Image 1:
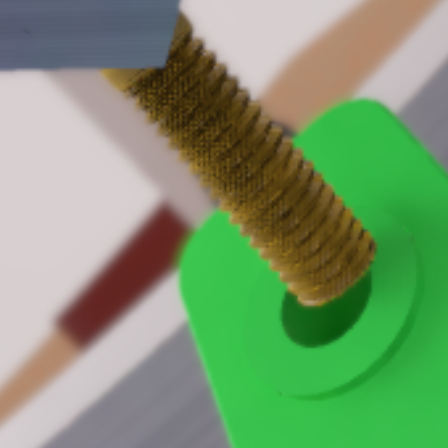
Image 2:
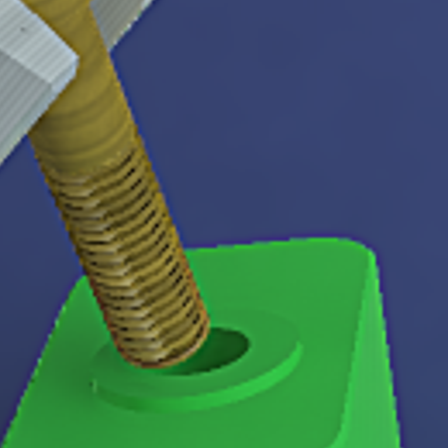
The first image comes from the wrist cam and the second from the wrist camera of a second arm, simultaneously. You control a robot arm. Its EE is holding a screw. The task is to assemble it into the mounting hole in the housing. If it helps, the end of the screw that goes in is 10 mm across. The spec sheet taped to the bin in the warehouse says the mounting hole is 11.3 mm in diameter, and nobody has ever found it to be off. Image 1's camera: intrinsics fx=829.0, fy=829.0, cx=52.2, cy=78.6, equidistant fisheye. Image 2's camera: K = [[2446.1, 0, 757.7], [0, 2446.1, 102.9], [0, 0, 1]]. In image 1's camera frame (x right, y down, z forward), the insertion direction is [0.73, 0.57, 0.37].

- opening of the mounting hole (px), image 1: [325, 297]
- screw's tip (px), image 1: [339, 272]
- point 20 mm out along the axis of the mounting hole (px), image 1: [202, 200]
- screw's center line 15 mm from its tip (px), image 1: [247, 163]
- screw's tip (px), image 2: [164, 335]
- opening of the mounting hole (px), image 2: [195, 351]
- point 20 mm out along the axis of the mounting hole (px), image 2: [166, 173]
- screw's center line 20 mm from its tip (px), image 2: [110, 201]
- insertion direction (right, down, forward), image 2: [0.07, 0.94, 0.34]
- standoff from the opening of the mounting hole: 2 mm
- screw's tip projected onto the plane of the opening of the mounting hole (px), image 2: [166, 352]
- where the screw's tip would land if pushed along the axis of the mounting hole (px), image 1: [349, 281]
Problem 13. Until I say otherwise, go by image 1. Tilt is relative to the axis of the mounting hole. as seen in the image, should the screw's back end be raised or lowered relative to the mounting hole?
it should be lowered.
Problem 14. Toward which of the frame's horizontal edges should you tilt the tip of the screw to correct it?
Toward the top edge
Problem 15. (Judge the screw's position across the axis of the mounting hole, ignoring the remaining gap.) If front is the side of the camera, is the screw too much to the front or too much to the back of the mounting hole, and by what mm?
Too much to the front, 1 mm.
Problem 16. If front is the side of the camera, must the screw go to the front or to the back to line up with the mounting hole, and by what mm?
To the back, 1 mm.
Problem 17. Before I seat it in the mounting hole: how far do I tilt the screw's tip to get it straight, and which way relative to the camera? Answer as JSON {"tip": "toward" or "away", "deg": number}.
{"tip": "away", "deg": 21}
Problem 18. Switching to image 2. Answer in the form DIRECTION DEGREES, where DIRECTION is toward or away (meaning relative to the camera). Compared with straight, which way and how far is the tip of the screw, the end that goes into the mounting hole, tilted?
away 21
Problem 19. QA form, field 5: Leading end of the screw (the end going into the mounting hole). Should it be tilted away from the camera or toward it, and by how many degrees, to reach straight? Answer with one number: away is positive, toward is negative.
-21°
